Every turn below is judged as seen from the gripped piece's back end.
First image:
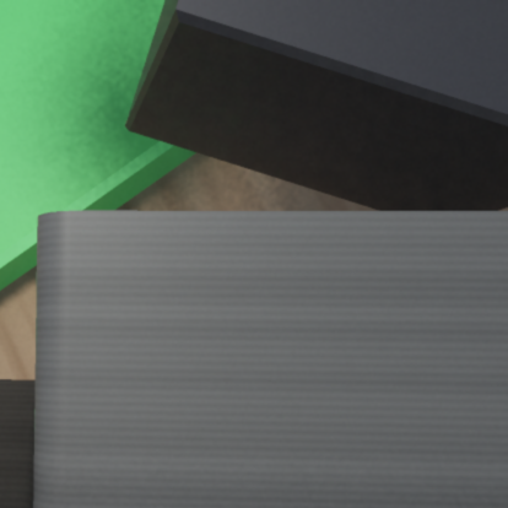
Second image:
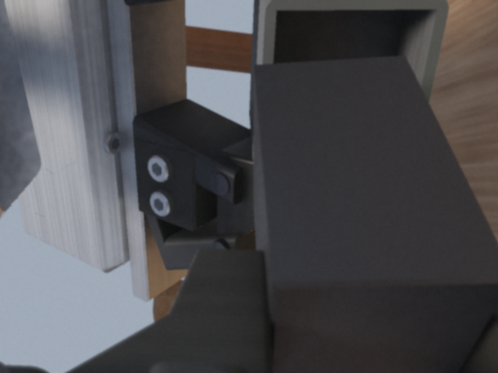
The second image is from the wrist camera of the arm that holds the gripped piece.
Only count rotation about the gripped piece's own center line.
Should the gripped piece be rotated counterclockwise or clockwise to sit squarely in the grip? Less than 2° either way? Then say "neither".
Clockwise
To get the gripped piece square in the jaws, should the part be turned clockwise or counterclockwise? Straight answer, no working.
Clockwise
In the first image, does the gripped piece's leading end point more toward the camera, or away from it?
Toward
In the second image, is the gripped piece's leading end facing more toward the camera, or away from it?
Away
